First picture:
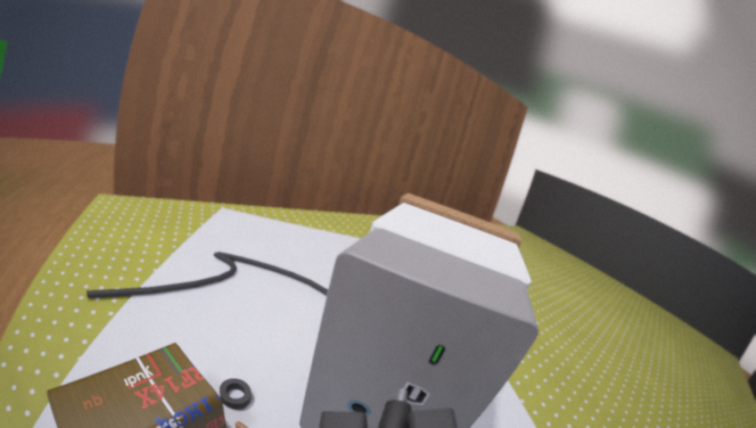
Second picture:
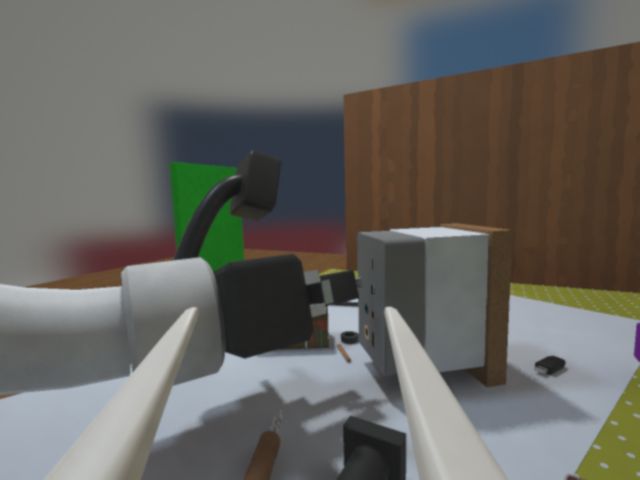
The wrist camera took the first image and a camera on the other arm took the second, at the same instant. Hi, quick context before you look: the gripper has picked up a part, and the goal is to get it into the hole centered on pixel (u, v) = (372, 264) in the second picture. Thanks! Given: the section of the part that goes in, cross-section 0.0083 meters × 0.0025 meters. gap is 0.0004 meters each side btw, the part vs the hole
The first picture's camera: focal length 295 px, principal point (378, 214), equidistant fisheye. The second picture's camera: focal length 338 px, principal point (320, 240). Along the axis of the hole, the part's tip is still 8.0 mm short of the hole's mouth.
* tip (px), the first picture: (402, 396)

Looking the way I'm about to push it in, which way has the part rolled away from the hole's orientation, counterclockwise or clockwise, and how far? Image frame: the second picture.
Counterclockwise, 17°.

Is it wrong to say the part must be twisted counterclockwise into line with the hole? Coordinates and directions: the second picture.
Yes

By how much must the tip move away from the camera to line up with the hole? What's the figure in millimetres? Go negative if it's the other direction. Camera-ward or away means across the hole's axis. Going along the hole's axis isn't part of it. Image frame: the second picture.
-7.6

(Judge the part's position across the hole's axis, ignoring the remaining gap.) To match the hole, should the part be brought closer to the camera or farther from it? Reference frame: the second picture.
Closer
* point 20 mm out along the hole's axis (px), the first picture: (424, 399)
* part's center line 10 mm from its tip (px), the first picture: (396, 420)

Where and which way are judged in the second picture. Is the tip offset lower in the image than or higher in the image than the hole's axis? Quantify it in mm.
lower, 13.4 mm

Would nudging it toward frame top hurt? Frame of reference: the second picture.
No
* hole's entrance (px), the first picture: (436, 355)

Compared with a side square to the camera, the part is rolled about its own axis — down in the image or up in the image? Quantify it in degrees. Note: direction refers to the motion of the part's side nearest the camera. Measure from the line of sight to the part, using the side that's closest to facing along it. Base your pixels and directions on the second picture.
Can't tell exactly from this view: probably between 34 degrees up and 11 degrees down. A closer look or another angle would help.

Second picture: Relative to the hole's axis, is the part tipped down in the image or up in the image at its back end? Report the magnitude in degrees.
down, 5 degrees

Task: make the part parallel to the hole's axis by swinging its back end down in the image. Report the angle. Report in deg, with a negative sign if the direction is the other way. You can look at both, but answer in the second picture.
-5
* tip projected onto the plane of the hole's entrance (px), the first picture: (409, 380)
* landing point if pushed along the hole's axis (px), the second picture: (370, 281)
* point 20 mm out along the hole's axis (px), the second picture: (348, 266)
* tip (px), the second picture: (361, 282)
